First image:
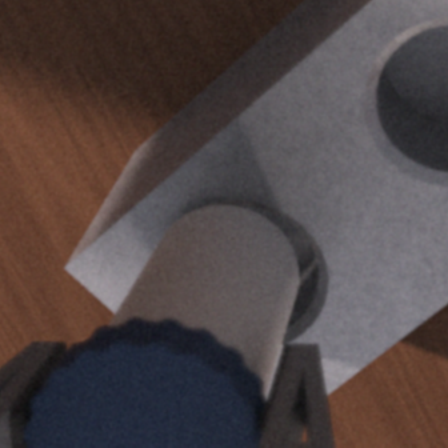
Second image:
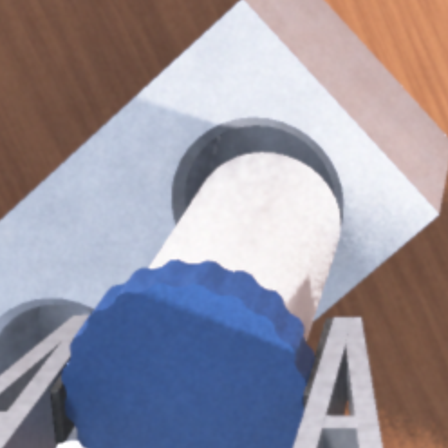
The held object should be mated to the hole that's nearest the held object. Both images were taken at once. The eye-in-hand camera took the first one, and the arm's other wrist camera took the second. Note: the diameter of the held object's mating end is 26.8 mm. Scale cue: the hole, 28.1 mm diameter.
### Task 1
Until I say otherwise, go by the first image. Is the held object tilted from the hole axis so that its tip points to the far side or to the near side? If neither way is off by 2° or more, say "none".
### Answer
Far side
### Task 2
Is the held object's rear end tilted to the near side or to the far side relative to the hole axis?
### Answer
Near side
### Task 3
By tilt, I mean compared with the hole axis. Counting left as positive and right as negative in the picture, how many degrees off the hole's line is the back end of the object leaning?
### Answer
2°
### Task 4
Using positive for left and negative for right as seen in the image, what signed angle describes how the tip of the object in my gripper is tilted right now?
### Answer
-2°
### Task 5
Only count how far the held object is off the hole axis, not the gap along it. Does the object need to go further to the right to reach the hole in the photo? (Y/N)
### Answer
Y
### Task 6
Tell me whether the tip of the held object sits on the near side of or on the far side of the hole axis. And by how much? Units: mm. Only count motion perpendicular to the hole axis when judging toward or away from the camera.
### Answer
1.7 mm to the near side
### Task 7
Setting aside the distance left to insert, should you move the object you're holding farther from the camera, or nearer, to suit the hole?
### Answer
Farther
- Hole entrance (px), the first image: (242, 278)
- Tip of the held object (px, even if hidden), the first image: (227, 271)
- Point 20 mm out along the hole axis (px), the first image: (223, 336)
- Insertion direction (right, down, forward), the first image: [0.03, -0.36, 0.93]
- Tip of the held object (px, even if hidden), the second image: (268, 220)
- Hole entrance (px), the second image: (257, 202)
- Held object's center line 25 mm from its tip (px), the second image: (239, 280)
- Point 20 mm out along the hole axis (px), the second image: (233, 236)
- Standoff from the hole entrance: 2.2 mm
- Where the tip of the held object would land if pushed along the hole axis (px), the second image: (270, 216)
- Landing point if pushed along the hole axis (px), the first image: (229, 265)
